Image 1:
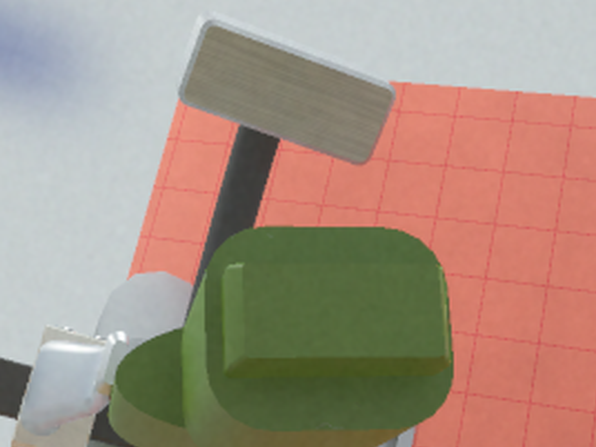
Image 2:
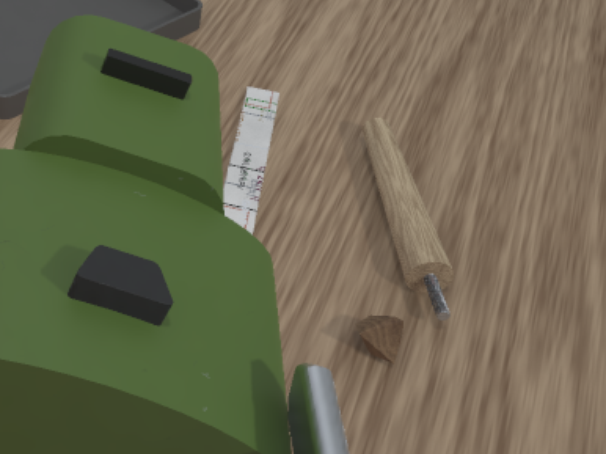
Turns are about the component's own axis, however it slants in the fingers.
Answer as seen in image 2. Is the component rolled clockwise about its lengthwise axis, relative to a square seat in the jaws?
yes

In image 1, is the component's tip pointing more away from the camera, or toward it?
toward

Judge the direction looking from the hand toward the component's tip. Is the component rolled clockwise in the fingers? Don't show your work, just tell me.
yes

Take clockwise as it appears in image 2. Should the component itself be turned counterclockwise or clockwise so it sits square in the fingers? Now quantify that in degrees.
counterclockwise, 15°

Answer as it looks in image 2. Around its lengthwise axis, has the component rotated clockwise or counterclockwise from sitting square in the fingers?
clockwise
